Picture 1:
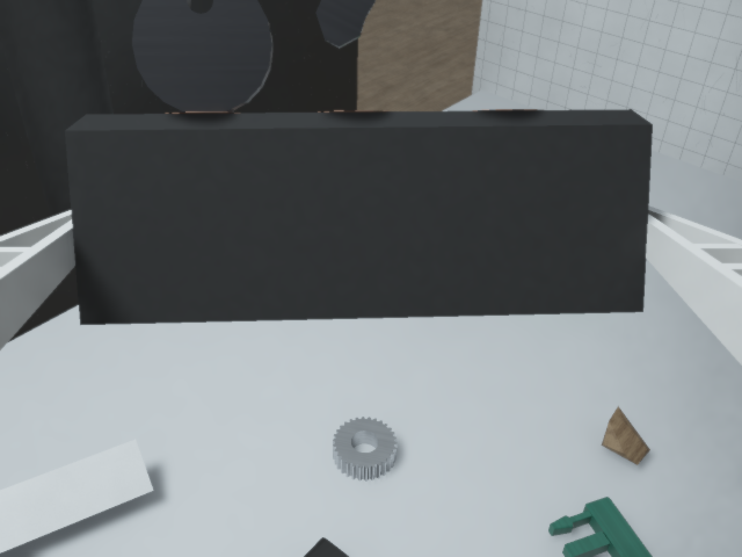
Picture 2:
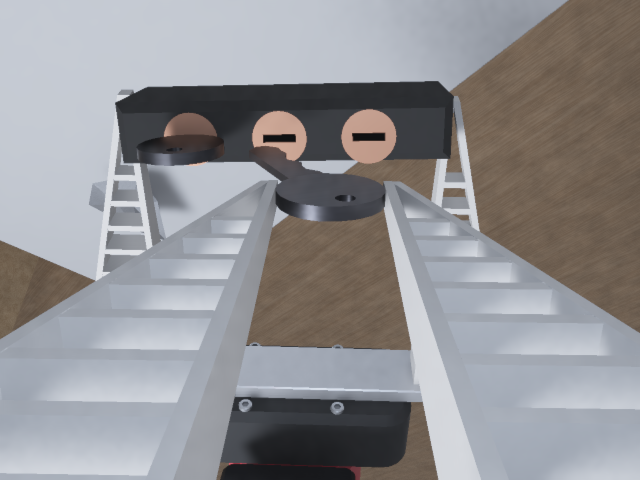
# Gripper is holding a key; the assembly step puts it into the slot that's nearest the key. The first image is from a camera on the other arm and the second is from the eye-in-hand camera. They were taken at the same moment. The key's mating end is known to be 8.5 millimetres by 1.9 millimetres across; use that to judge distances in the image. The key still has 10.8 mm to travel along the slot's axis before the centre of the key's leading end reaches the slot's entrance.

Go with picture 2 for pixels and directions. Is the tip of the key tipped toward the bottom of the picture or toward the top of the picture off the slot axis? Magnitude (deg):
Up, 1°
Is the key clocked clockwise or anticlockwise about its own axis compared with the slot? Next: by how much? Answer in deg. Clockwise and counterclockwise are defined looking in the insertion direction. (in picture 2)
Clockwise, 2°
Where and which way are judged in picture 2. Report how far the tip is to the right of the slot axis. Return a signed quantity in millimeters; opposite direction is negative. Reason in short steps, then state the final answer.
Tip at [261, 149], slot at [279, 138]
Gap along the axis ≈ 10.8 mm
Pushed straight in, it lands at [266, 140]
Its miss has a component of 13.4 px to the left
Scale that way ≈ 3.73 px/mm
Offset = 13.4 / 3.73 = 3.6 mm
So: -3.6
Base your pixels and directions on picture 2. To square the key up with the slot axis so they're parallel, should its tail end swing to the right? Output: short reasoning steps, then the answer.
Tip at [261, 149]
50 mm back along its center line: [353, 211]
If it were straight, that would be at [226, 216]
The difference has a component of 124.8 px to the right
At about 5.51 px/mm, that's 124.8 / 5.51 = 22.6 mm
Its tail end leans asin(22.6 / 50) = 27° that way, so its tip points to the left
So: No
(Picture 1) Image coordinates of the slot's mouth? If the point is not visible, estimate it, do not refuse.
[355, 113]
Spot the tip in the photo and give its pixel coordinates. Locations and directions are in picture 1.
[332, 43]
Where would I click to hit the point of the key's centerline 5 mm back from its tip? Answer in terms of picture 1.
[345, 14]
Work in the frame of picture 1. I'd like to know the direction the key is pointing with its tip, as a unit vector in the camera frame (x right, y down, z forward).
[-0.44, 0.88, 0.15]
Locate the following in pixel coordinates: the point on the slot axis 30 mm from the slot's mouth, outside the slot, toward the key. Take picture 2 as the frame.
[266, 167]
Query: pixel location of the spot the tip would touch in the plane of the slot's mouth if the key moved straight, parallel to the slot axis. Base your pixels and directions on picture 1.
[333, 113]
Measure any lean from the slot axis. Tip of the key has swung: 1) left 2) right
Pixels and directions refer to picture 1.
1
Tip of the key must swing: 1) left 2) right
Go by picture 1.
2
